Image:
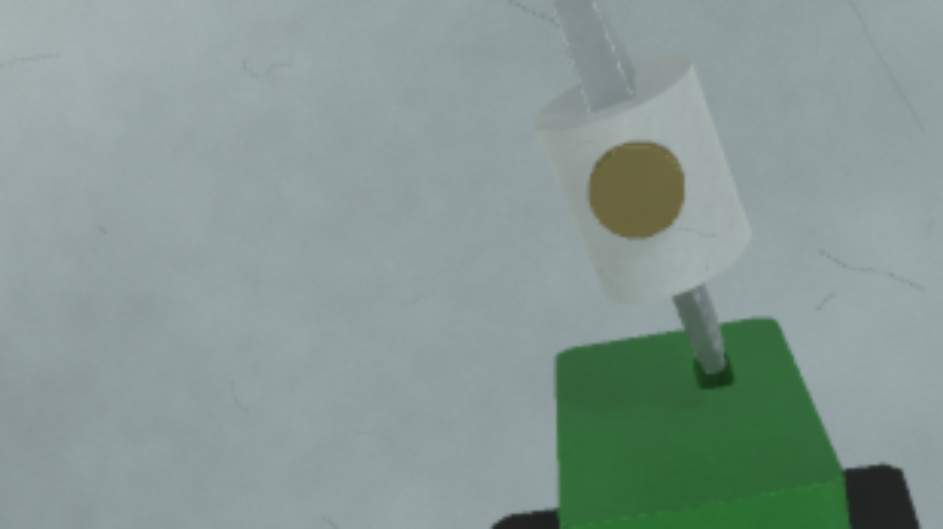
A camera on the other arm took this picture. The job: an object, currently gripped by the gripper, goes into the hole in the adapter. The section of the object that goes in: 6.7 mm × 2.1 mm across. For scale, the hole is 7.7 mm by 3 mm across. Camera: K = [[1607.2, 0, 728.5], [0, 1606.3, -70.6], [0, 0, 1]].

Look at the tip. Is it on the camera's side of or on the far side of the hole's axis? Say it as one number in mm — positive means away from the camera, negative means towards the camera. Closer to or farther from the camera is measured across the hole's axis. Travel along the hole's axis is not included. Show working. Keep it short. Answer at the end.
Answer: Tip at [715, 359], hole at [713, 370]
Gap along the axis ≈ 4.2 mm
Pushed straight in, it lands at [722, 413]
Its miss has a component of 43.8 px towards the camera
Scale that way ≈ 4.97 px/mm
Offset = 43.8 / 4.97 = 8.8 mm
=> -8.8
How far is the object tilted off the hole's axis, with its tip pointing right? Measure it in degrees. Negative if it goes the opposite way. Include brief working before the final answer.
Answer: Tip at [715, 359]
20 mm back along its center line: [622, 116]
If it were straight, that would be at [681, 100]
The difference has a component of 60.3 px left
At about 13.6 px/mm, that's 60.3 / 13.6 = 4.4 mm
Its back end leans asin(4.4 / 20) = 13° that way, so its tip points right
=> 13
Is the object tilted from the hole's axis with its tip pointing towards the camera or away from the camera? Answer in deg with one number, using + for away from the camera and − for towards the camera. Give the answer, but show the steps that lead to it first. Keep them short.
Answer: If it were straight, the object would be seen about 69° from end-on
It's seen about 68° from end-on
Its back end leans 69 - 68 = 1° towards the camera, so its tip points away from the camera
=> 1
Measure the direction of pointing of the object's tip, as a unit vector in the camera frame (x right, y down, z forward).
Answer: [0.34, 0.93, 0.14]
